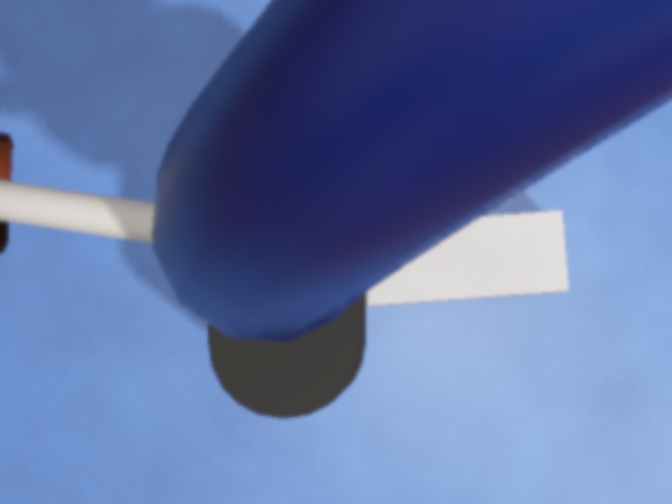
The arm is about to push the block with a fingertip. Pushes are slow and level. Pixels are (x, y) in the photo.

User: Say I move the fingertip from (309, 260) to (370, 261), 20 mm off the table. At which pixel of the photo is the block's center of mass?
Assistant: (459, 261)

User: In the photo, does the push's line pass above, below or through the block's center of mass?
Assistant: Through it

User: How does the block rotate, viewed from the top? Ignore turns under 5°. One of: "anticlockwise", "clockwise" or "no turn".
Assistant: no turn
